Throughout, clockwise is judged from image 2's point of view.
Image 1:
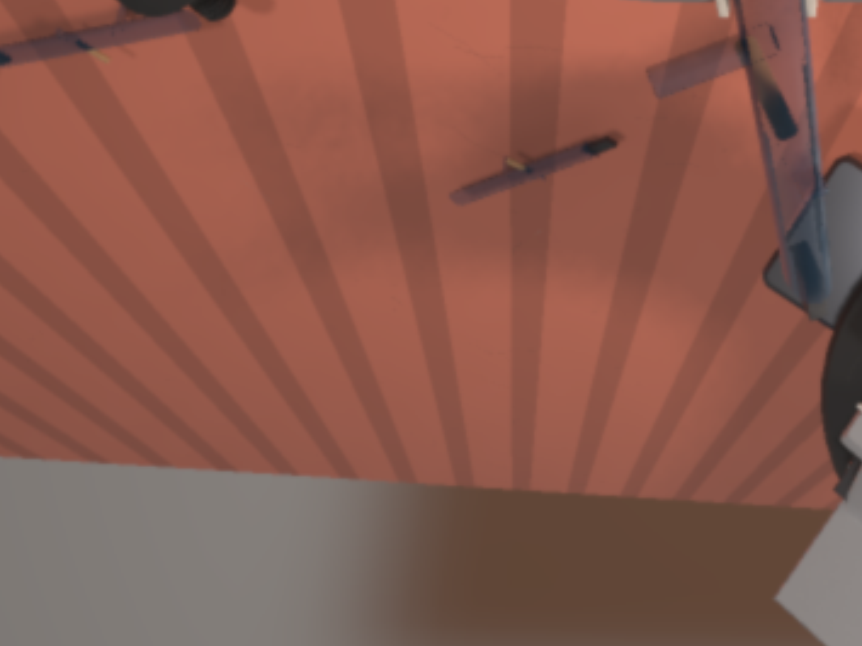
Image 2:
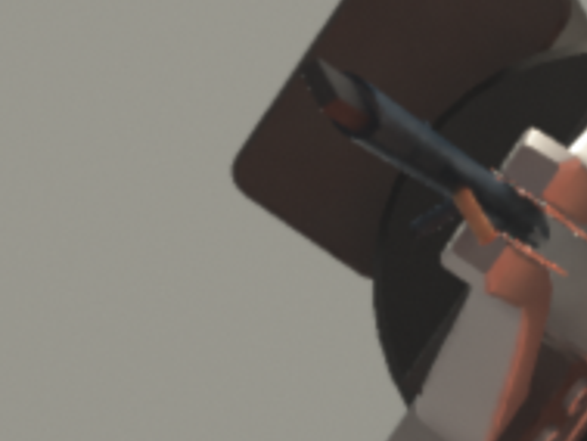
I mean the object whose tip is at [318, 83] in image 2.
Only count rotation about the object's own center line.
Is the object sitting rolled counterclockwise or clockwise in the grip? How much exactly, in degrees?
24 deg clockwise
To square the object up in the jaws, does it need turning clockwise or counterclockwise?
counterclockwise
